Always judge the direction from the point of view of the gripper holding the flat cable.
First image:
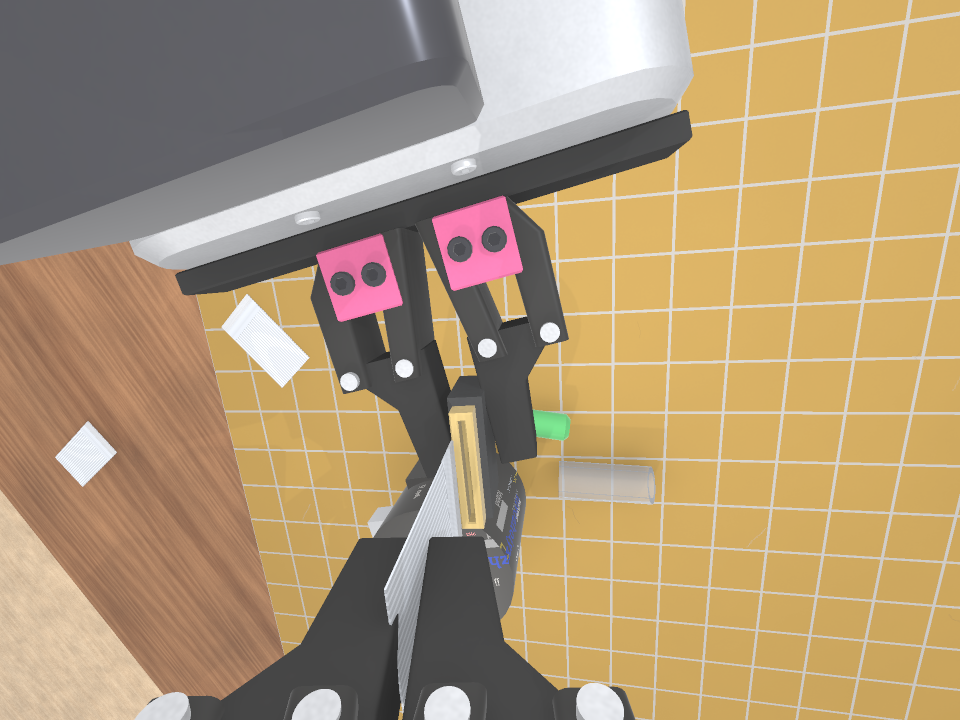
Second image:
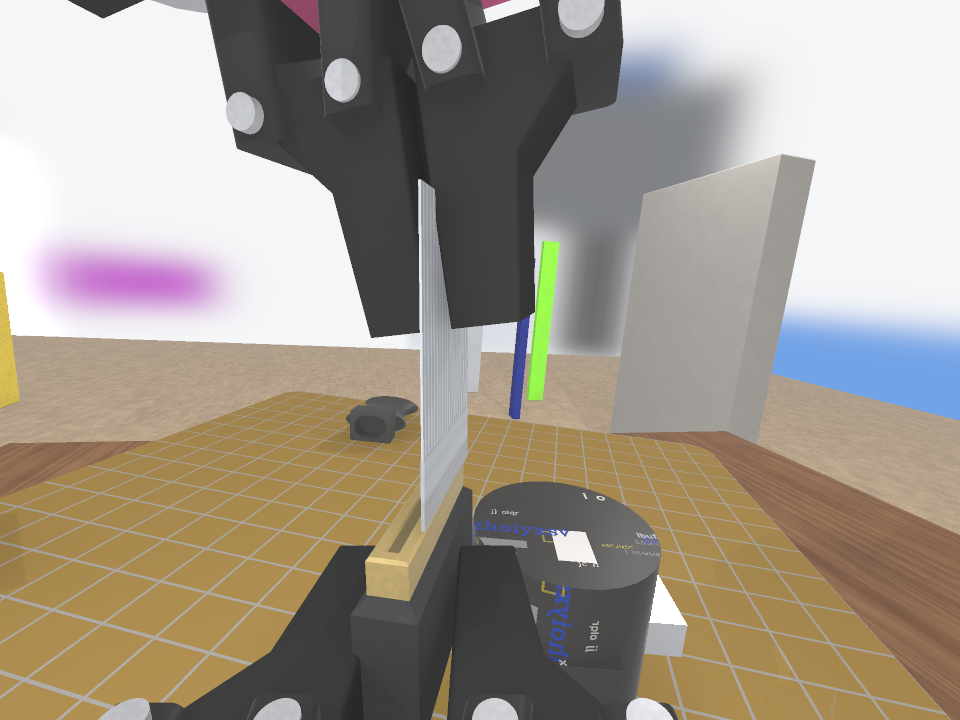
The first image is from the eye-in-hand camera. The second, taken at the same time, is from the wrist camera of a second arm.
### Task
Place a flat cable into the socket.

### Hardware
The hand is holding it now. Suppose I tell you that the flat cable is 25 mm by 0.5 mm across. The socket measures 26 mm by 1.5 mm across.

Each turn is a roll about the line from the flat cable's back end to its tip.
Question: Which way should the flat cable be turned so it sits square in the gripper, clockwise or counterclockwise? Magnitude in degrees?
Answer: 4 degrees clockwise

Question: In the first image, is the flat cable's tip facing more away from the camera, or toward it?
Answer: away
